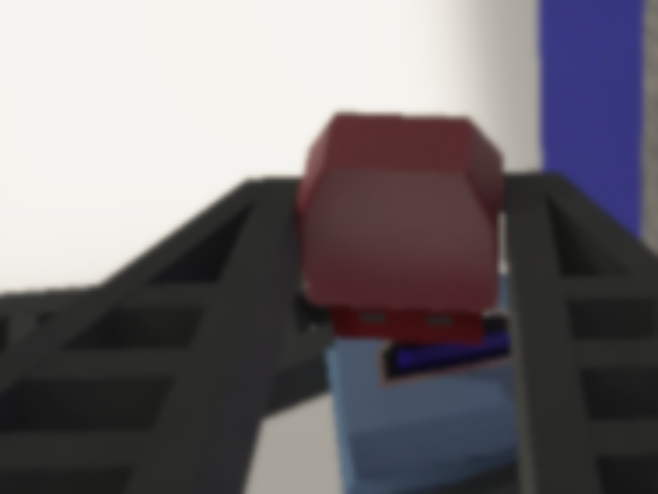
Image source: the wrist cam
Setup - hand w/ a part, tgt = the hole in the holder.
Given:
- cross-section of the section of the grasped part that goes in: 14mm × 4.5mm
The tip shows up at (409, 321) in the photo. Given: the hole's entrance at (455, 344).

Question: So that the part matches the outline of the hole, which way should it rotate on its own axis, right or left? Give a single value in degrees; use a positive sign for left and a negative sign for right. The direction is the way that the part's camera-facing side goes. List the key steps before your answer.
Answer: Across its tip, its midline runs from (336, 318) to (483, 324)
Matched to the hole, that would run from (336, 334) to (482, 309)
So it's rolled about 14° left
Final answer: -14
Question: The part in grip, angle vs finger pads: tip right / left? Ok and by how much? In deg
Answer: 0°
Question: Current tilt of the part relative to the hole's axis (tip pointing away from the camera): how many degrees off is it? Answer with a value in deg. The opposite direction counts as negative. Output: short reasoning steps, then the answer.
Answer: If it were straight, the part would be seen about 29° from end-on
It's seen about 31° from end-on
Its back end leans 31 - 29 = 2° farther from the camera, so its tip points closer to the camera
Final answer: -2
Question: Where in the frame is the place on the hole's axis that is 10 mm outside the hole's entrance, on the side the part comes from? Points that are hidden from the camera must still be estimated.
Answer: (451, 291)
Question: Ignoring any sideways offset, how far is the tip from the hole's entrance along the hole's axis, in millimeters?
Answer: 4.3 mm
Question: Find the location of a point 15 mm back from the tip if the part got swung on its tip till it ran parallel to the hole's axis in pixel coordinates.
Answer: (399, 234)
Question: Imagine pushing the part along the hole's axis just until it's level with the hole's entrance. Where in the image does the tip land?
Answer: (412, 343)
